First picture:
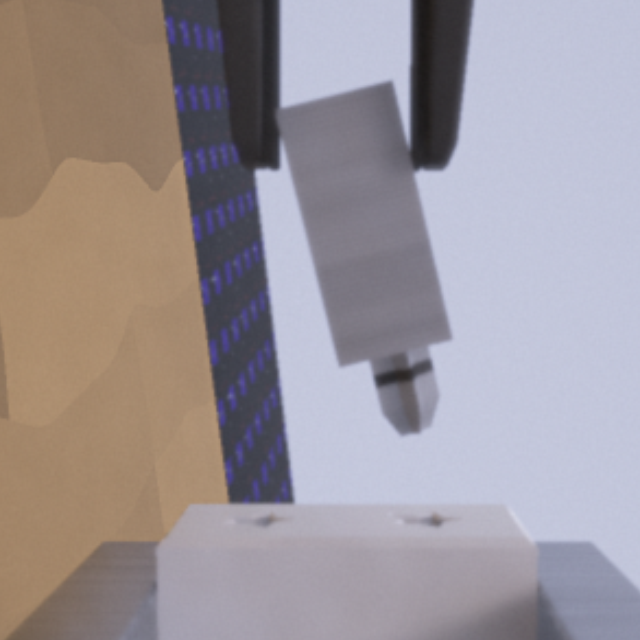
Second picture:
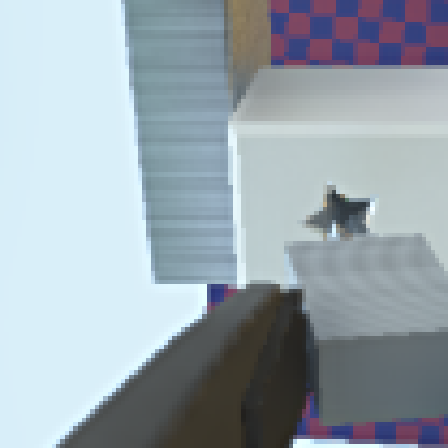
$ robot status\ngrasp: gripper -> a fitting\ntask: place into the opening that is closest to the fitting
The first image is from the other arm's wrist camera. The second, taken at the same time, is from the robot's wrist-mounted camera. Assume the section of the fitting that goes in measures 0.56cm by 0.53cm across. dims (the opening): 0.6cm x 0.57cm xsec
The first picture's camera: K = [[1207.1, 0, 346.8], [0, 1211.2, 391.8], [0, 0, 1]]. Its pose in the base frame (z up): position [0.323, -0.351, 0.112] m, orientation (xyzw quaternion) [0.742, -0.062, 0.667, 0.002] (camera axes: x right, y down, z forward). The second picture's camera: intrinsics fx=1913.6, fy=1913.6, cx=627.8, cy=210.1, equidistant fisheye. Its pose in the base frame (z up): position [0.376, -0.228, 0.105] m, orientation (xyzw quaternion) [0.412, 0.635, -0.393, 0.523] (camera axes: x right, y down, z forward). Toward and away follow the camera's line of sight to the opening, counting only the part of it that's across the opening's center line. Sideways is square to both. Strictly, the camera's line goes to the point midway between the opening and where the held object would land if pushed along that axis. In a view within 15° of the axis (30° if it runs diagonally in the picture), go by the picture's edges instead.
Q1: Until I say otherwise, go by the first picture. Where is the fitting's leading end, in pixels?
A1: [414, 431]
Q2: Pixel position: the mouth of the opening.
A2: [423, 519]
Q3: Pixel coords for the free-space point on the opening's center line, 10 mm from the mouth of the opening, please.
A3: [424, 409]
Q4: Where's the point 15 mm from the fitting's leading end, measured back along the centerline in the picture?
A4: [374, 266]
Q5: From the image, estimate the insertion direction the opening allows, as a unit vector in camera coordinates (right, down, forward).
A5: [0.00, 1.00, 0.10]
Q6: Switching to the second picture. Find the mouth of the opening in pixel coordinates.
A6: [342, 222]
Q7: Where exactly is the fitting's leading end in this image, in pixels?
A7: [342, 247]
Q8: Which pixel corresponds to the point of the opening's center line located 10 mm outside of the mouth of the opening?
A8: [327, 268]
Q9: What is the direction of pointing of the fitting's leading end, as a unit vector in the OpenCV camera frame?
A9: [-0.26, -0.25, 0.93]
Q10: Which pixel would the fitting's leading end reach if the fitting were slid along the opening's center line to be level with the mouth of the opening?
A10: [354, 210]
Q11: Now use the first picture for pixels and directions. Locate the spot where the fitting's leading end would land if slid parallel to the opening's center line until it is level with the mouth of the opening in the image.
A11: [413, 521]
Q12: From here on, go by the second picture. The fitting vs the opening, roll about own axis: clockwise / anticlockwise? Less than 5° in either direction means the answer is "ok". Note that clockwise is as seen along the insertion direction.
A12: ok
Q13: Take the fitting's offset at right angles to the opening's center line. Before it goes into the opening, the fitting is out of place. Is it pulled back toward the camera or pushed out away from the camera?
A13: Pulled back
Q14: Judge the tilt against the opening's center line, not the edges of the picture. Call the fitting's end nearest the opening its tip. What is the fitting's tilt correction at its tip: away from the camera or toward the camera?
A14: The tip needs 9.7° toward the camera.
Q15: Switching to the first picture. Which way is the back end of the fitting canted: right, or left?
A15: It's canted left.
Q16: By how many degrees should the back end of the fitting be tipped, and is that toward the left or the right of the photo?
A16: 13.5°, toward the right.
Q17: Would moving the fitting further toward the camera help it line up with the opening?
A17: No
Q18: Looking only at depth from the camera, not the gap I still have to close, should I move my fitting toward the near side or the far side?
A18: Toward the far side.
